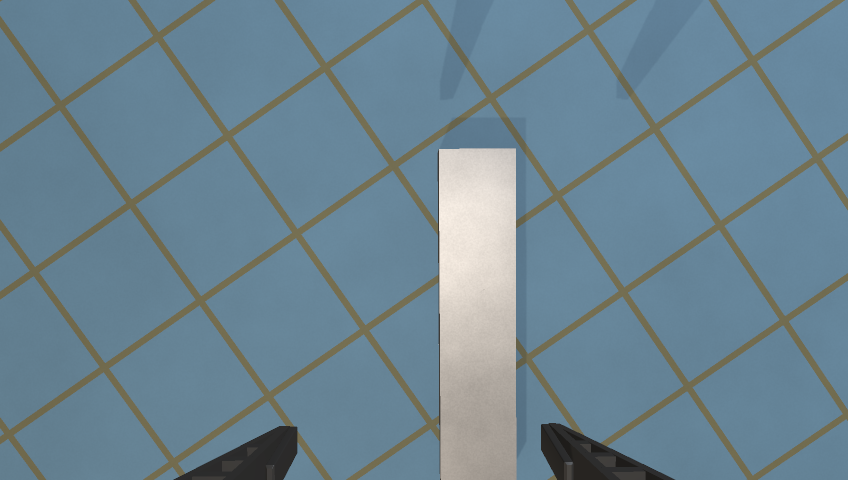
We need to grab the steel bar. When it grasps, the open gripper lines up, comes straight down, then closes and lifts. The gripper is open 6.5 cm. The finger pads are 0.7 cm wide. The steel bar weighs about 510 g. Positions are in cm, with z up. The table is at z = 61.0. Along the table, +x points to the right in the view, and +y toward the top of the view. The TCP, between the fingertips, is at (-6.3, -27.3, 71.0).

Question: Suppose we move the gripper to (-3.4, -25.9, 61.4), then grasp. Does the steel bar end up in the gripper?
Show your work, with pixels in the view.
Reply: Open fingertips: (410, 320) and (556, 319)
Their height above the table: 0.4 cm
Way in: clear.
The fingers overlap it by 0.9 cm from their tips.
Width at the pads: 3.2 cm
Once gripped, the pads press on it head-on.
Weight: about 510 g
Center of mass: (476, 316), 0.2 cm horizontally from the middle of where it's gripped
The pads can hold that.
Answer: Yes
